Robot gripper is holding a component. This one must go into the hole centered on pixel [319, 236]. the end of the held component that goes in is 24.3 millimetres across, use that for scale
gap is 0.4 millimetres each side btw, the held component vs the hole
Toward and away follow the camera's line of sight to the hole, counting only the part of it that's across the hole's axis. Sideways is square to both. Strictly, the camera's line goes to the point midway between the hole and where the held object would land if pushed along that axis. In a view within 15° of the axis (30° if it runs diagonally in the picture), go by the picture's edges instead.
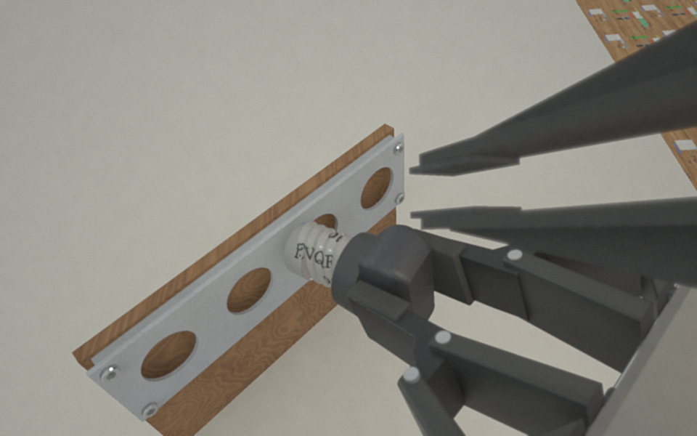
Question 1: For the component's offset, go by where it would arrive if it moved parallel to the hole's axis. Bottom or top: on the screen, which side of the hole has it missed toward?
bottom
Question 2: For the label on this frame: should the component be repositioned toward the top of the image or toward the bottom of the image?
Top
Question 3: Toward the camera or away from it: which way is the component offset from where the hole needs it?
Toward
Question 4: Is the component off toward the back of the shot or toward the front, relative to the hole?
Toward the front
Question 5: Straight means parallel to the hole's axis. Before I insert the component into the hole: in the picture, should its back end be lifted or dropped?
Dropped
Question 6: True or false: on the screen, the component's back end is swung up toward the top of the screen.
True
